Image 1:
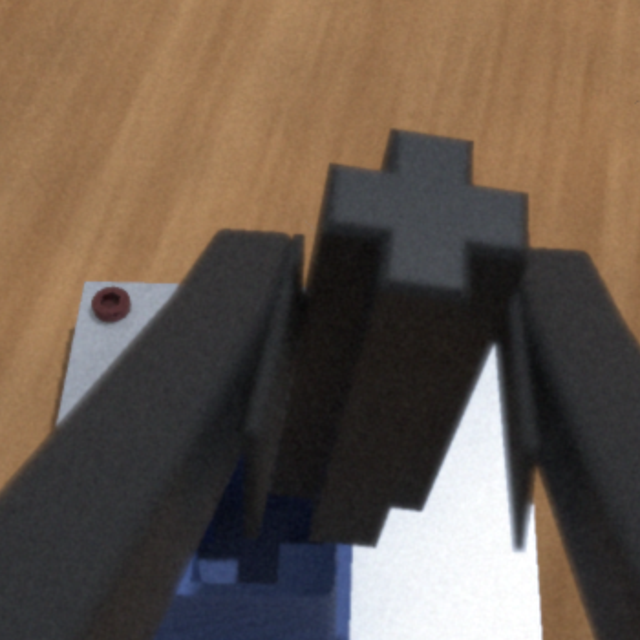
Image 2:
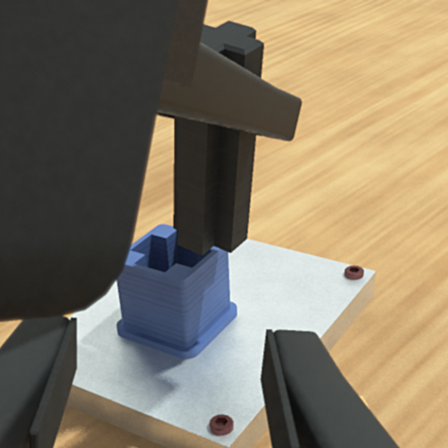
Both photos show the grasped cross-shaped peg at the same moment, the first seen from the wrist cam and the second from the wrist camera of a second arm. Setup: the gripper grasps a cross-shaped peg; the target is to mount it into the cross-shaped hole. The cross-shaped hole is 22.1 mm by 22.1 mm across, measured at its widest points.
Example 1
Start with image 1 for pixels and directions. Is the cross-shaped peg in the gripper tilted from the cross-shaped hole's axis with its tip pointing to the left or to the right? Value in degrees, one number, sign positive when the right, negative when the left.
-7

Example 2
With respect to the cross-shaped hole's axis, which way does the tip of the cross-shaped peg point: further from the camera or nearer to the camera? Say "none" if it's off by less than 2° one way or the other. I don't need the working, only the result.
Further

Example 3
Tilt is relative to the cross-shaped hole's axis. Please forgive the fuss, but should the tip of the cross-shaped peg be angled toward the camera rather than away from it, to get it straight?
Yes

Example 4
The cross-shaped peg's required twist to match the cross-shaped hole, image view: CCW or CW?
CCW
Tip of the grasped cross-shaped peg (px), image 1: (347, 476)
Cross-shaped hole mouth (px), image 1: (240, 504)
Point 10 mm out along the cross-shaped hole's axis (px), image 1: (236, 466)
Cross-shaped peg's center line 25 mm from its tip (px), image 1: (378, 376)
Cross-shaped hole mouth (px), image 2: (171, 250)
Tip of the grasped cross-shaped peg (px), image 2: (209, 236)
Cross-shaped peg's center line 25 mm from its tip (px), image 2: (213, 155)
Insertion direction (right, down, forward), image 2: [0.07, 0.80, 0.59]
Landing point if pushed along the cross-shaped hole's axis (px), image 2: (211, 261)
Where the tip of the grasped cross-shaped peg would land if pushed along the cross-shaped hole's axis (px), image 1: (347, 507)

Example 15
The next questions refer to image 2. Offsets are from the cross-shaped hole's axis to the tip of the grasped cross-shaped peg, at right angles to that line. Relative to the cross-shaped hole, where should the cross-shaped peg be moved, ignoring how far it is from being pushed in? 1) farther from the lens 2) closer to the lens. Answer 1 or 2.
1

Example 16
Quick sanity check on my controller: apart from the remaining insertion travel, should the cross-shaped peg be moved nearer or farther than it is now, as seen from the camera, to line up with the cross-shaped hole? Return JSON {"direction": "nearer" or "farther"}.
{"direction": "farther"}
